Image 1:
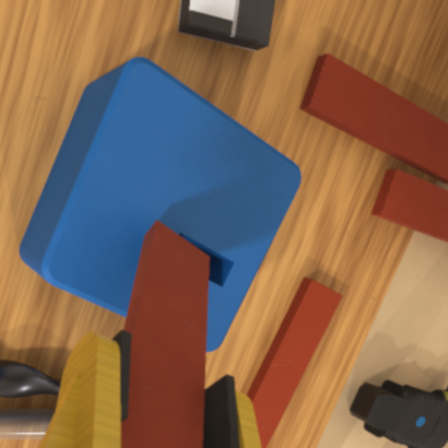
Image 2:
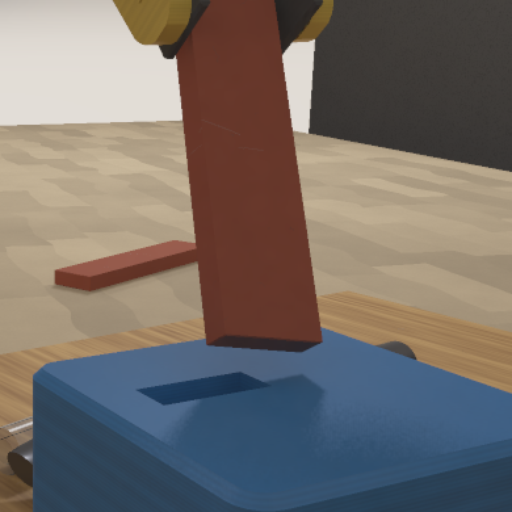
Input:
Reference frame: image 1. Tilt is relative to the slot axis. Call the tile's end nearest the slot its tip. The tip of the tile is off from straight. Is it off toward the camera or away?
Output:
away
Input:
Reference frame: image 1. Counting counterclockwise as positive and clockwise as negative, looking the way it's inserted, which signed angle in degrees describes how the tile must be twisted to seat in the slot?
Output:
5°
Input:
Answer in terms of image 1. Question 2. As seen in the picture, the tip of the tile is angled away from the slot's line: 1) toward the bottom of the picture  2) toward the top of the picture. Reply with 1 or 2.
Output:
2
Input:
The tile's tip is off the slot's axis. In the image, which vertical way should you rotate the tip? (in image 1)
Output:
Down
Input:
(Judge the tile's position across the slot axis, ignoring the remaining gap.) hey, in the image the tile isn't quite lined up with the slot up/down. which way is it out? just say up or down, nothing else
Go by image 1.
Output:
up
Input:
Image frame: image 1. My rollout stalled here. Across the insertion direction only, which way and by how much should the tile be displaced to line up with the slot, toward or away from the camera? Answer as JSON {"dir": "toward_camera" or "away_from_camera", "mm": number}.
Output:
{"dir": "away_from_camera", "mm": 11.2}
